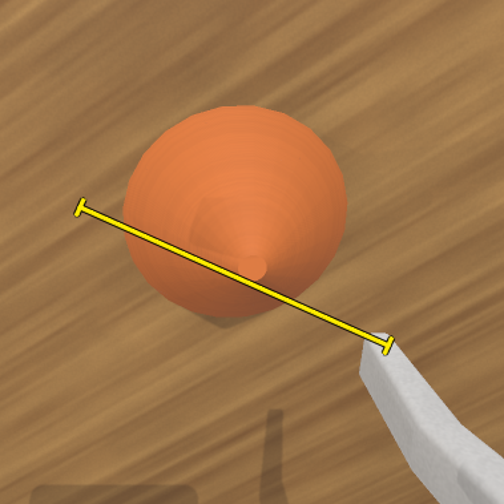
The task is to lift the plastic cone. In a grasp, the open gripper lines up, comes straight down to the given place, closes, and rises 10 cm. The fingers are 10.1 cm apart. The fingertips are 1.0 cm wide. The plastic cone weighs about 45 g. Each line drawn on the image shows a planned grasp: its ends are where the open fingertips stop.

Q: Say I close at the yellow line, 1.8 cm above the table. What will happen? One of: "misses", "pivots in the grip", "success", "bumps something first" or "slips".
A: slips
